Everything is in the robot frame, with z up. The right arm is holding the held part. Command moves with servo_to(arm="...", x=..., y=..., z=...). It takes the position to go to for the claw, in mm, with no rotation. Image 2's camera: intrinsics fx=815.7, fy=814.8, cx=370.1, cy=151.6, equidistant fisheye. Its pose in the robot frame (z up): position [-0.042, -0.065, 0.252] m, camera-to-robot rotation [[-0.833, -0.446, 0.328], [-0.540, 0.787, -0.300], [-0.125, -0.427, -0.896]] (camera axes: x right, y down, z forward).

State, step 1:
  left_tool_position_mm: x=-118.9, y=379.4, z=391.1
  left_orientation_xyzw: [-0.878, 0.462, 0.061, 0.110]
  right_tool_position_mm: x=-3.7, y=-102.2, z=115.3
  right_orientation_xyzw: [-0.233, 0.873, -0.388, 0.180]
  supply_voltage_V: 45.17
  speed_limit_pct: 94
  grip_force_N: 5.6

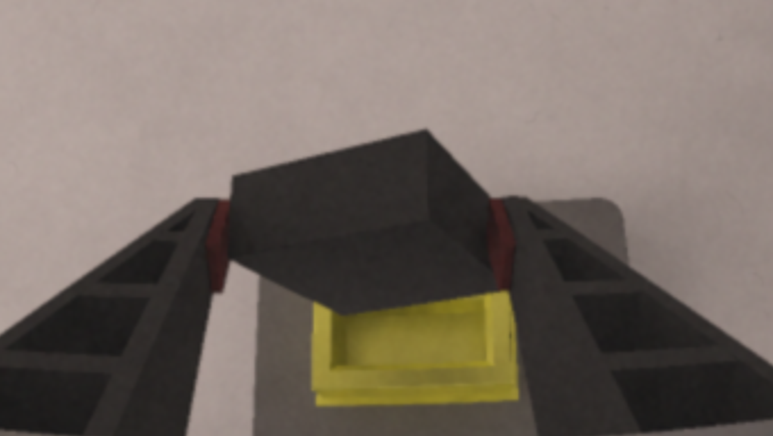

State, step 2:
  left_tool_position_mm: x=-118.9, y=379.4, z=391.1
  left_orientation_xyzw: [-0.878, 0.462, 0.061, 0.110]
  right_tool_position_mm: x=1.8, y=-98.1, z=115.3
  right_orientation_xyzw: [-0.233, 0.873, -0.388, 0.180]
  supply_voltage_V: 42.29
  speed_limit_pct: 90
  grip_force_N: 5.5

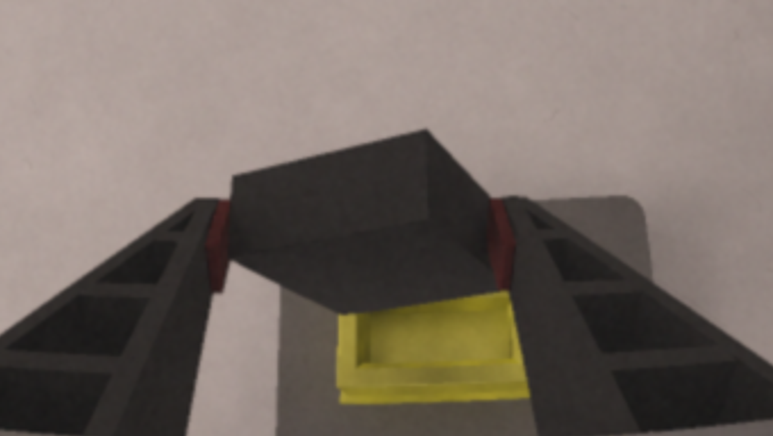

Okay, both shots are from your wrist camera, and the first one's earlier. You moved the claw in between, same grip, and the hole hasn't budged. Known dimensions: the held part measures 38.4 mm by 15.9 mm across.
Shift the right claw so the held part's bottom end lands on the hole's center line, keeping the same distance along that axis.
servo_to(arm="right", x=0.7, y=-96.9, z=115.3)
